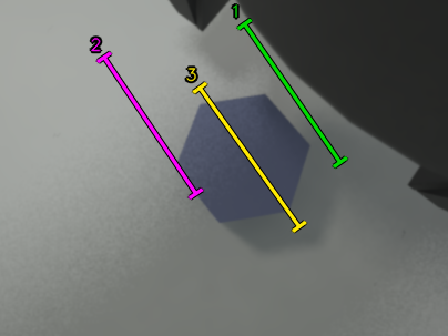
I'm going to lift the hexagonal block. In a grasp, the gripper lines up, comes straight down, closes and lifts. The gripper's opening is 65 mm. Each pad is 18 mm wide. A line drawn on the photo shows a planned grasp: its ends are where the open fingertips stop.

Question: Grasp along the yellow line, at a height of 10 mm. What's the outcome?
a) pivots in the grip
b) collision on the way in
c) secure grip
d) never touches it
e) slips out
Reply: c
